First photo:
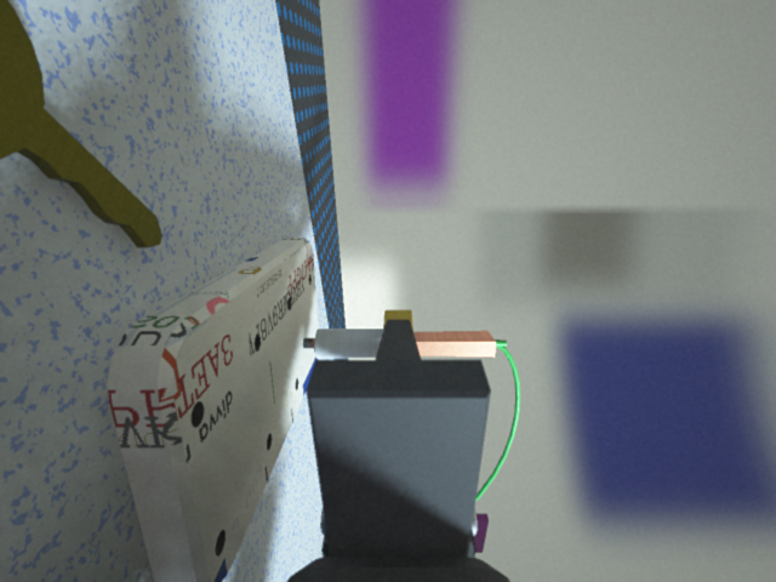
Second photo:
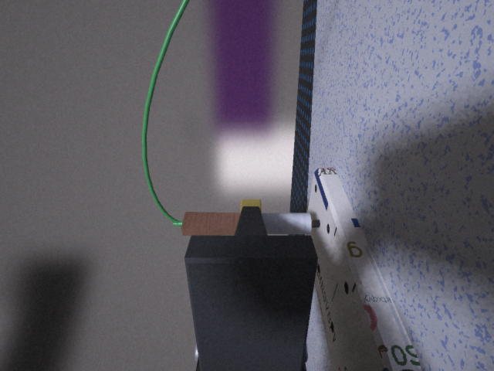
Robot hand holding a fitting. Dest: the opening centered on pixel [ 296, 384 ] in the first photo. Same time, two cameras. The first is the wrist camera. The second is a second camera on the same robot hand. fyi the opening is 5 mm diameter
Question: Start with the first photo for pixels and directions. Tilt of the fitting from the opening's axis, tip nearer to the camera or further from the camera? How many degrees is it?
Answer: 0°

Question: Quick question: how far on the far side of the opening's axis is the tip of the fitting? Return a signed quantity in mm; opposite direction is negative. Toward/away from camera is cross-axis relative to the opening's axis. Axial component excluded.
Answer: 8.0

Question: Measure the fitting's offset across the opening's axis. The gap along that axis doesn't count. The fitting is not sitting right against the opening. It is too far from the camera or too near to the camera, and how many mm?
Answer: Too far from the camera, by 8.0 mm.

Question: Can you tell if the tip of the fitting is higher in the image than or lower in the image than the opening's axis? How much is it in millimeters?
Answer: 16.2 mm higher

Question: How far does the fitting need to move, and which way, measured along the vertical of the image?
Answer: 16.2 mm toward the bottom
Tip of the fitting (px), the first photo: (304, 343)
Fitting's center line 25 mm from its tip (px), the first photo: (364, 343)
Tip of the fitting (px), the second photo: (319, 223)
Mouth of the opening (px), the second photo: (328, 228)
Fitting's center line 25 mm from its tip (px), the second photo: (275, 223)
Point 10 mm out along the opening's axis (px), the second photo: (308, 228)
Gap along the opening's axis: 0.1 mm
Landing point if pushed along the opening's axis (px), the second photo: (319, 223)
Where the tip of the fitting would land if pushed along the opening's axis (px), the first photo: (303, 343)
